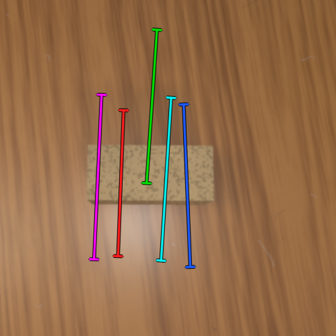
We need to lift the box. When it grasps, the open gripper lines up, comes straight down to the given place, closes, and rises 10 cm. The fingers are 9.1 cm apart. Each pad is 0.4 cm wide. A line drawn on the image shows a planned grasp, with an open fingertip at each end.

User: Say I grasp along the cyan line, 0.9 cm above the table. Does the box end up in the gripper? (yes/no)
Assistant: yes
